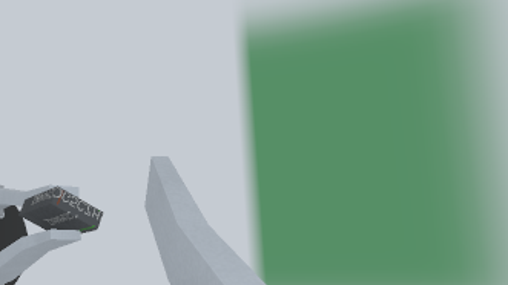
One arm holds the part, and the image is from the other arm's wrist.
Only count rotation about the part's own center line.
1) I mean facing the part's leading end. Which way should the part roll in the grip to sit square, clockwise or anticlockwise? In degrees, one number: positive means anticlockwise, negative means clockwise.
25
